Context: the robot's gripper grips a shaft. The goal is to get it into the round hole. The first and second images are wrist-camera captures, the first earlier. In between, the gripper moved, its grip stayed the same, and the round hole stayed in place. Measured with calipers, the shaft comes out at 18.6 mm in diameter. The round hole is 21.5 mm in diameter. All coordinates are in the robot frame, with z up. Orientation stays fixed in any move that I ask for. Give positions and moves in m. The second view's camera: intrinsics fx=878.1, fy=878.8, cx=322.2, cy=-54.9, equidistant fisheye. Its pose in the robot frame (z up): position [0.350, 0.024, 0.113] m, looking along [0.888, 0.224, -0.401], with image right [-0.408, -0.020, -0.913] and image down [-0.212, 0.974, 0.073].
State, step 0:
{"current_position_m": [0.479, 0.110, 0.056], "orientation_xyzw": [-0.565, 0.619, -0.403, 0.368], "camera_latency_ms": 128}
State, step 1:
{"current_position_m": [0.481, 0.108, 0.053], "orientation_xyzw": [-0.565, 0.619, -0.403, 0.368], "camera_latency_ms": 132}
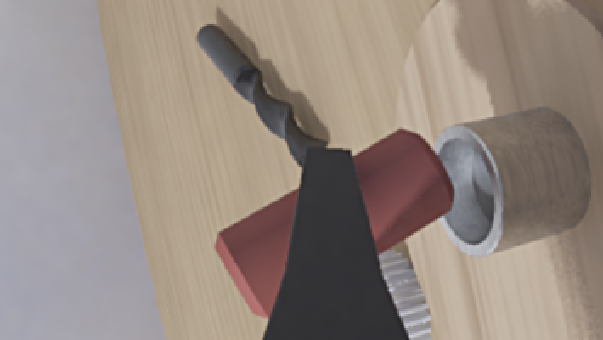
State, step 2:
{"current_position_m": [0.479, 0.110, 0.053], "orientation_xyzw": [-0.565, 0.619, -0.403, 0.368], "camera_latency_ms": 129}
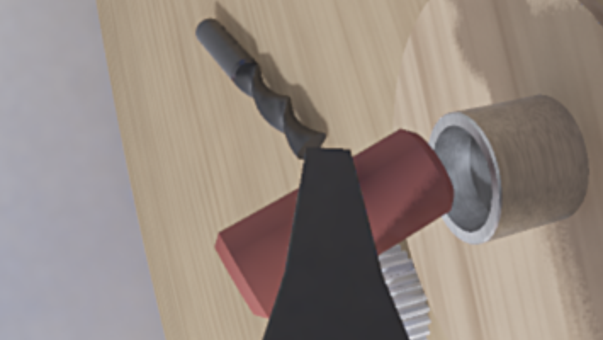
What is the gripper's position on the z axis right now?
0.053
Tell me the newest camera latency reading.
129 ms
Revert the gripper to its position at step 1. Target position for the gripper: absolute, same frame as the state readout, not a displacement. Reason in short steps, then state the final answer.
Now at [0.479, 0.110, 0.053]
Move by [0.002, -0.002, 0.000]
x: 0.479 + 0.002 = 0.481
y: 0.110 - 0.002 = 0.108
z: 0.053 + 0.000 = 0.053
Answer: [0.481, 0.108, 0.053]
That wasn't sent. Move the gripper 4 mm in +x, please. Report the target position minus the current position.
[0.004, 0.000, 0.000]
